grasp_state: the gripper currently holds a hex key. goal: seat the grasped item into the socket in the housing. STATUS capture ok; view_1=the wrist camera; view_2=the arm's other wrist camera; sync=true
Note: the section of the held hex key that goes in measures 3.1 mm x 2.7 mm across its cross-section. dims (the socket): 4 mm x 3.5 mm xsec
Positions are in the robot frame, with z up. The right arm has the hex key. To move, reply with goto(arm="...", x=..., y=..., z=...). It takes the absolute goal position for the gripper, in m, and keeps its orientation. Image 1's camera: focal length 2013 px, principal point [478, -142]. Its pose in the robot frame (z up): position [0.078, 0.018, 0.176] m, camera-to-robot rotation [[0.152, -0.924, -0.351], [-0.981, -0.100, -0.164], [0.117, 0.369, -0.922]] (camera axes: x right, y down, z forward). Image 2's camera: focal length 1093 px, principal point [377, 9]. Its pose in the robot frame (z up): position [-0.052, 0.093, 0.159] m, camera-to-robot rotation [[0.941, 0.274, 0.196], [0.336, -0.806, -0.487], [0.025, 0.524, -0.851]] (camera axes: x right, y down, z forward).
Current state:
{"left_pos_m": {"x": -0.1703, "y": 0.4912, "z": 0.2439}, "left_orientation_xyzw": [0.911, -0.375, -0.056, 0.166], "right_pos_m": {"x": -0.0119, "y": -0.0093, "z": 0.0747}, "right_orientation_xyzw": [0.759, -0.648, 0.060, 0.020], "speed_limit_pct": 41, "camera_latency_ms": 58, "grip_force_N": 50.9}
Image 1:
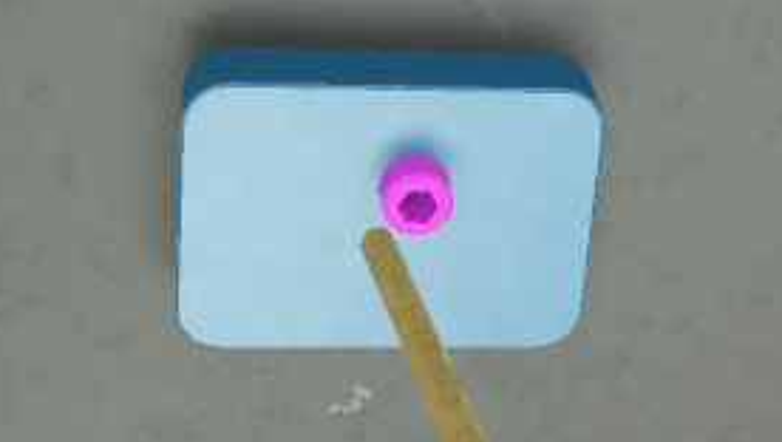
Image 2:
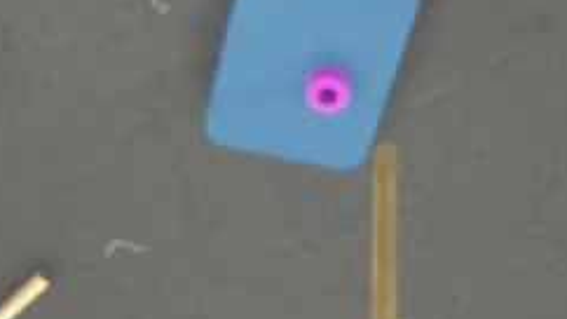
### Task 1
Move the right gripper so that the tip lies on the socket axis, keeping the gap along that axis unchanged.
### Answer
goto(arm="right", x=-0.0193, y=-0.0156, z=0.0747)
